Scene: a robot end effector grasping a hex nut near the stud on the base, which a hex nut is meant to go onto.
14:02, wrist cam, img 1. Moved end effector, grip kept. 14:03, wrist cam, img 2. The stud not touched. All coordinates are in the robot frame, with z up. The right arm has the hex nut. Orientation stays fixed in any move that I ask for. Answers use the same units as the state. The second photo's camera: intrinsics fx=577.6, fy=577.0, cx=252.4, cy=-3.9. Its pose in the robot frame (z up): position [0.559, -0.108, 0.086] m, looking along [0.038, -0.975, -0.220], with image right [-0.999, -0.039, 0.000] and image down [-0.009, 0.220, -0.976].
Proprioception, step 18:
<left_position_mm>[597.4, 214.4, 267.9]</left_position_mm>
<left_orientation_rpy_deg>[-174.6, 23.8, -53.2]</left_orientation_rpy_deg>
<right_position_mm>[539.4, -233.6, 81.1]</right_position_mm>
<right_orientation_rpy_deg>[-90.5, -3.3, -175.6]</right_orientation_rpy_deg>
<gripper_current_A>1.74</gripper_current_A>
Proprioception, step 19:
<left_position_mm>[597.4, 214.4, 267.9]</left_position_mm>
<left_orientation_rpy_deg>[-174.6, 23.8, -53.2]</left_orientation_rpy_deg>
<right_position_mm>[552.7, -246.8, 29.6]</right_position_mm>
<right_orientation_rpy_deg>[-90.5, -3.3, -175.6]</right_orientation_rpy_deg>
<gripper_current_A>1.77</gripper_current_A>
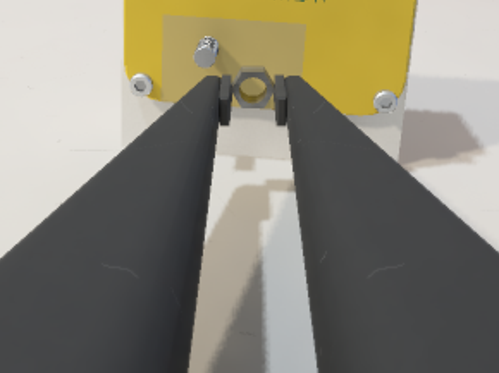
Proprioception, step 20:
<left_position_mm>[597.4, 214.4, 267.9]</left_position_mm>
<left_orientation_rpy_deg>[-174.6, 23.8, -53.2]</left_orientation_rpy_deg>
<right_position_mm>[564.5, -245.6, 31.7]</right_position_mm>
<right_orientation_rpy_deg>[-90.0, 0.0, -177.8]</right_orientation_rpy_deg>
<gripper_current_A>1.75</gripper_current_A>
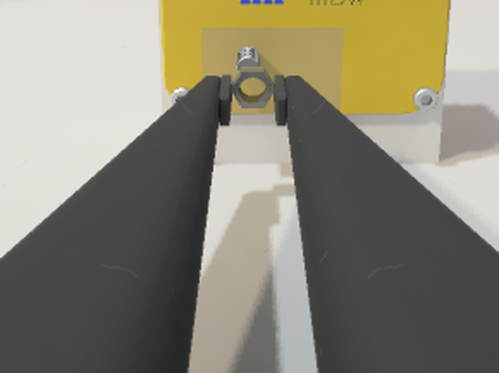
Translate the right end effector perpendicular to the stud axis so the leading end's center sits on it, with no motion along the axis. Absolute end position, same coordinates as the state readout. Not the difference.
[565.9, -245.5, 34.6]

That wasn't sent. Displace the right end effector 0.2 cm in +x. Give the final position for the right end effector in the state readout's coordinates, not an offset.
[566.5, -245.6, 31.7]
